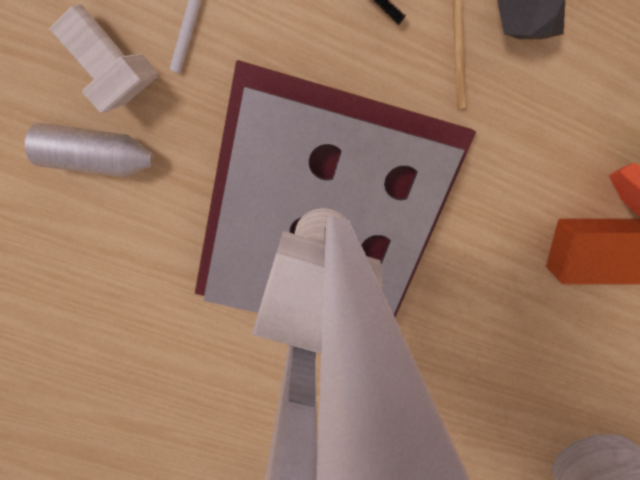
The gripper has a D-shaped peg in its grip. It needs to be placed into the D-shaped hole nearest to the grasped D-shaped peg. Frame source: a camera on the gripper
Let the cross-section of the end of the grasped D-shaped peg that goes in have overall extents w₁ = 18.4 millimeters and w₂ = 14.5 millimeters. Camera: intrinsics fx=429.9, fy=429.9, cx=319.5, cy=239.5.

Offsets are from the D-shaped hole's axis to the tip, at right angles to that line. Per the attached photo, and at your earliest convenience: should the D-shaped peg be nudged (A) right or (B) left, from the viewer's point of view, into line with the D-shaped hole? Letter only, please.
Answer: A
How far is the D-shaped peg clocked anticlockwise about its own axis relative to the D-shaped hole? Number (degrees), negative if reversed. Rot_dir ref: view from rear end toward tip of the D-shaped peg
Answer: -2
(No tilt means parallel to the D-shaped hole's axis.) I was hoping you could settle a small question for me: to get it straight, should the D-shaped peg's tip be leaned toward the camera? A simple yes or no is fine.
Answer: No
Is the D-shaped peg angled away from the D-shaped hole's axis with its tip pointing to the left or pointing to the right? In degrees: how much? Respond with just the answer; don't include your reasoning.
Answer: 4° right
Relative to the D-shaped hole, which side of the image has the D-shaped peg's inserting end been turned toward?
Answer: Right
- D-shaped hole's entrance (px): [327, 162]
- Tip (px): [323, 234]
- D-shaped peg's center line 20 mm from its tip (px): [319, 267]
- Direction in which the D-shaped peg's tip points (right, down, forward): [0.07, -0.49, 0.87]
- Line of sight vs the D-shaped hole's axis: 16°
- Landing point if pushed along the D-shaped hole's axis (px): [322, 162]
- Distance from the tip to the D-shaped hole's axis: 2.3 mm
